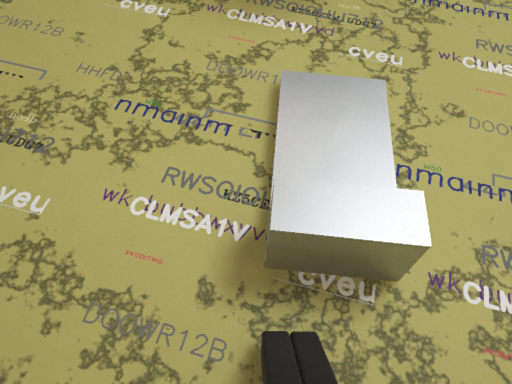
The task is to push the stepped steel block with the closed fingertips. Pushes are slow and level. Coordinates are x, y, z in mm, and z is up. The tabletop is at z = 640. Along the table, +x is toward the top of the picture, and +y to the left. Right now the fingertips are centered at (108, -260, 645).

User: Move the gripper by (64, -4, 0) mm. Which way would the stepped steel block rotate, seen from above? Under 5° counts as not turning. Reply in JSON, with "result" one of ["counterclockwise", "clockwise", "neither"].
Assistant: {"result": "clockwise"}
